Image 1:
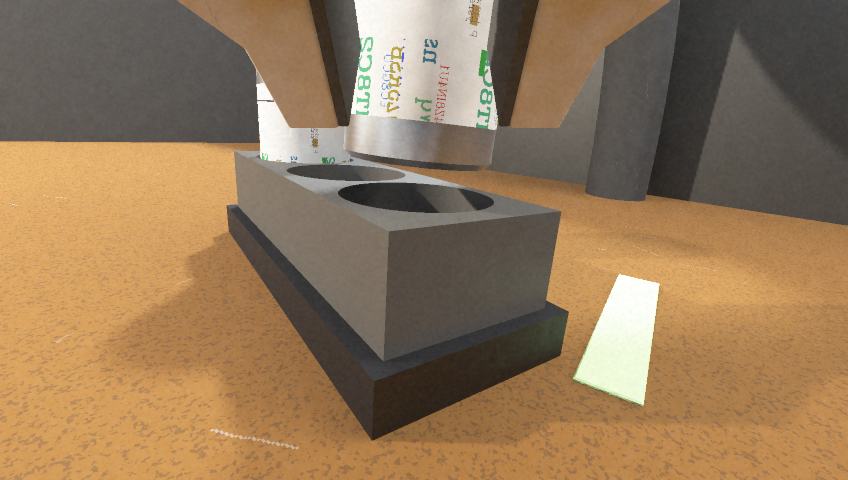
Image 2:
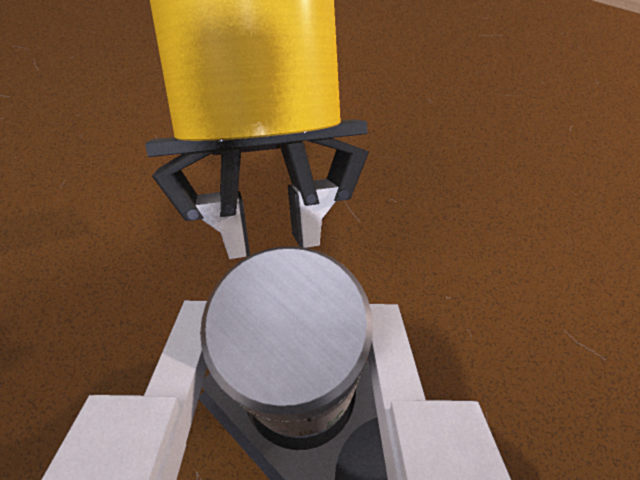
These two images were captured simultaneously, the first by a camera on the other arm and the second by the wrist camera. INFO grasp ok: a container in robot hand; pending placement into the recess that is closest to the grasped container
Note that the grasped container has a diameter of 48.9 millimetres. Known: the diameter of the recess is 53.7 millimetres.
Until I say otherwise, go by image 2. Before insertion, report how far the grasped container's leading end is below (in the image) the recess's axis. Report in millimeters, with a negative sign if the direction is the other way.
-1.4

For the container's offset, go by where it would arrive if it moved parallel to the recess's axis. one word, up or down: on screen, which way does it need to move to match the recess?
down

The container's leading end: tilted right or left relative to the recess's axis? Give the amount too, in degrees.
Right, 2 degrees

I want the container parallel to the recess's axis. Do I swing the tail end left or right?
Right

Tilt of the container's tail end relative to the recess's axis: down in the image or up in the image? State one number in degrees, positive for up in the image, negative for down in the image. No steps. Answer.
-1
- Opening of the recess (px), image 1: (416, 195)
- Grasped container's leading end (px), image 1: (417, 161)
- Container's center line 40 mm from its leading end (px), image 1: (430, 29)
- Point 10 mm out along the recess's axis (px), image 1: (418, 166)
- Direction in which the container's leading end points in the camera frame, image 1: [-0.11, 0.96, 0.27]
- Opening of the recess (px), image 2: (299, 387)
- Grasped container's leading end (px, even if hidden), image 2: (299, 378)
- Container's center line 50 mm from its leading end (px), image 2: (293, 350)
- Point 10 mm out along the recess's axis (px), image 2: (299, 382)
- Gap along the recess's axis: 11.8 mm
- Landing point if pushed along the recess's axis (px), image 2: (300, 384)
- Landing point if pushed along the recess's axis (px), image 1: (415, 195)
